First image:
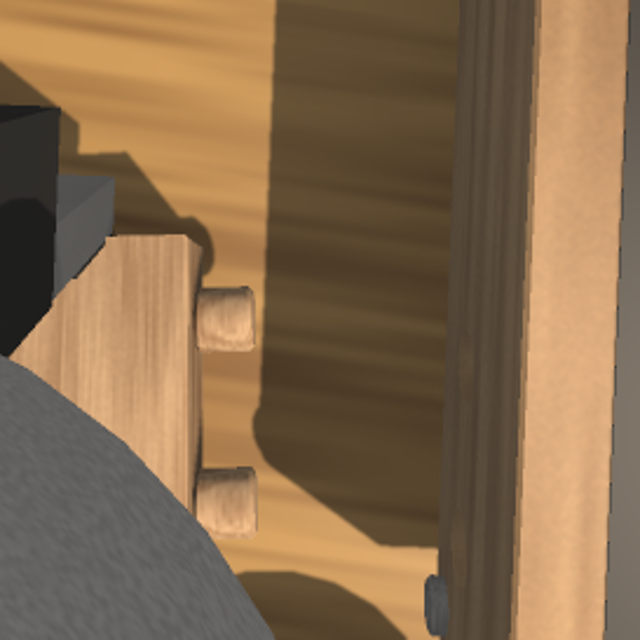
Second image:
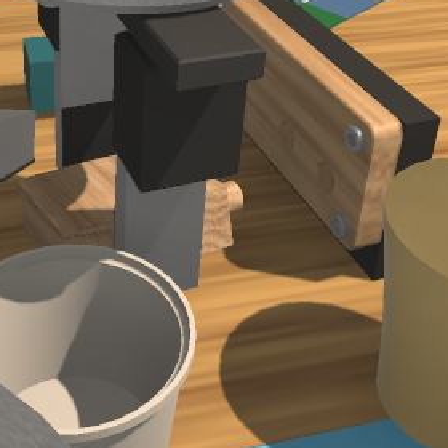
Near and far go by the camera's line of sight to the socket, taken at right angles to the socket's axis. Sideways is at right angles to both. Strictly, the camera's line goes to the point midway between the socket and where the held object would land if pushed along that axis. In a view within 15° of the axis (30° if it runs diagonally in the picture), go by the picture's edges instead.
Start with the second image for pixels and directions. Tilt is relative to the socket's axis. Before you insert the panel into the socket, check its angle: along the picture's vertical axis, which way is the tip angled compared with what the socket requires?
Up
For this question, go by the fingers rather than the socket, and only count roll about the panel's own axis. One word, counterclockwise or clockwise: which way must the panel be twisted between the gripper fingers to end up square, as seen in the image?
clockwise
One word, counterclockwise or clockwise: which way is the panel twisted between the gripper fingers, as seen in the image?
counterclockwise
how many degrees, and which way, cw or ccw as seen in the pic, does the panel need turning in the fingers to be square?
16° cw
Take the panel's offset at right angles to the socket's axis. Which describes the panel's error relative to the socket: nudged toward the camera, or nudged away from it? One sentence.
It's nudged away from the camera.
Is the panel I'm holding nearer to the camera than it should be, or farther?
It's farther than it should be.
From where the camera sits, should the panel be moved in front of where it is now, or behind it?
in front
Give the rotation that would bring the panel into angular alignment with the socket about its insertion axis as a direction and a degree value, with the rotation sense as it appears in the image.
clockwise 16 deg
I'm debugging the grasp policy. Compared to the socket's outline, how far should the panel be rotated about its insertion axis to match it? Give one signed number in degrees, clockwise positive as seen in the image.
16°
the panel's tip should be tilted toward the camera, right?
yes
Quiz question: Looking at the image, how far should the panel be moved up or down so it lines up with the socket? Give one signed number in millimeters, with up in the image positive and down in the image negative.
+2.5 mm
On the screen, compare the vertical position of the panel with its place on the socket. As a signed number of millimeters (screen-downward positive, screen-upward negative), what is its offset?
+2.5 mm
